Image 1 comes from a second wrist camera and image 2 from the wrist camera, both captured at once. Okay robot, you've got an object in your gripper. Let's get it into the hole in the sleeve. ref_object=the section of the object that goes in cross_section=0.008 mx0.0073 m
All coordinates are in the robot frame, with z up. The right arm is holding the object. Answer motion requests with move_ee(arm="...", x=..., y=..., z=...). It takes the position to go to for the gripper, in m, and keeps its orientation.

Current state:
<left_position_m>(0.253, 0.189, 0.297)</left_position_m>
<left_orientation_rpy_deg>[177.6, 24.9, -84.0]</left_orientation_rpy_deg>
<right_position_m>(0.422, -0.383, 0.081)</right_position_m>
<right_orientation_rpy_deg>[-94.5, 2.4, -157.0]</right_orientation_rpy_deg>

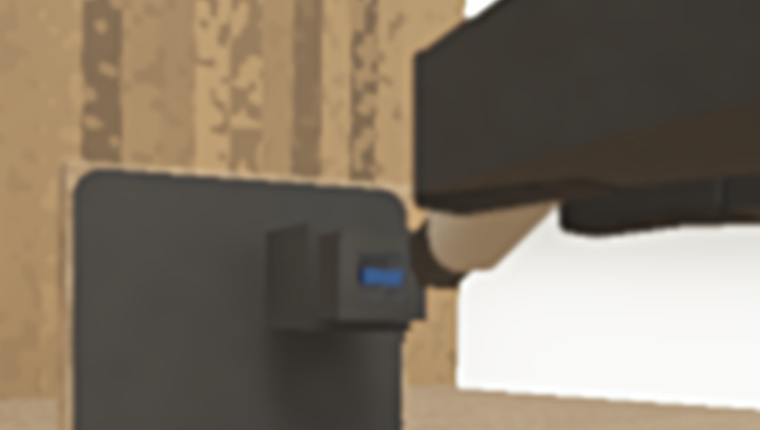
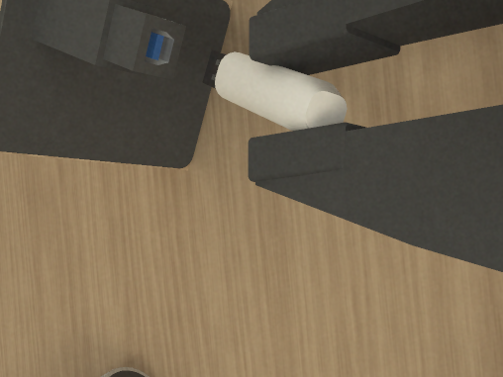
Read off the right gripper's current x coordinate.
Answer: 0.422

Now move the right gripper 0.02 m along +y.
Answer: move_ee(arm="right", x=0.422, y=-0.363, z=0.081)
